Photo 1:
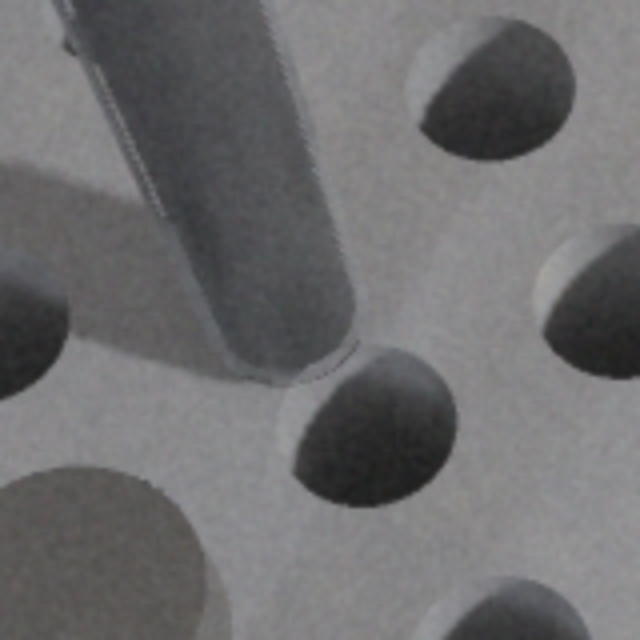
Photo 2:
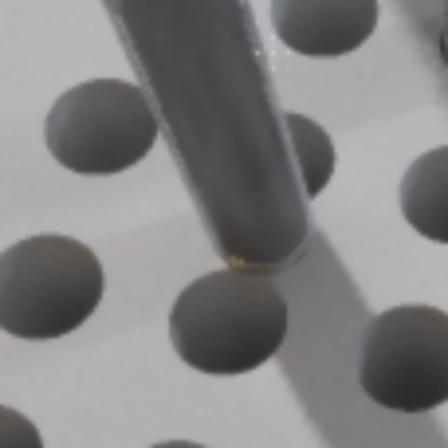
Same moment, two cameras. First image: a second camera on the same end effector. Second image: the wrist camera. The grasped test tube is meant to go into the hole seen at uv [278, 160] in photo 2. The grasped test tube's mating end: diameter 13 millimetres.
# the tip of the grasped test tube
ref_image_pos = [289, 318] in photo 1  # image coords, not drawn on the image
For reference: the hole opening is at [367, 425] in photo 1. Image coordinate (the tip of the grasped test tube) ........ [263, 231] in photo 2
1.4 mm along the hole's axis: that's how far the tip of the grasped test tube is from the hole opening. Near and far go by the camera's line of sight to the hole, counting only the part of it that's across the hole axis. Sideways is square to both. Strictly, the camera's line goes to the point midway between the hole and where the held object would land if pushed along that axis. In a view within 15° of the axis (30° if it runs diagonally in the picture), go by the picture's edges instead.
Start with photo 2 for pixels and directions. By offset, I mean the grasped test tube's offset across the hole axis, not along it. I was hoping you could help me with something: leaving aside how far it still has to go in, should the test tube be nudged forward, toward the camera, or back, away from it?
back
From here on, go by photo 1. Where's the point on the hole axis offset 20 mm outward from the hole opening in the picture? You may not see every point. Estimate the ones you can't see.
[328, 312]
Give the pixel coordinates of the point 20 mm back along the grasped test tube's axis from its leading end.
[241, 195]
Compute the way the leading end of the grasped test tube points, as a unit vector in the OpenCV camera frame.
[-0.06, 0.35, 0.93]
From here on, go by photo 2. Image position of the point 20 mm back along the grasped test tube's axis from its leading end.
[233, 149]
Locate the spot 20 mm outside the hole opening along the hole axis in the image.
[249, 73]
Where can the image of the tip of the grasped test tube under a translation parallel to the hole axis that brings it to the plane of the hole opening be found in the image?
[265, 236]
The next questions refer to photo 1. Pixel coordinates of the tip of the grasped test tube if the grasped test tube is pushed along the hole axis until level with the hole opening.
[292, 325]
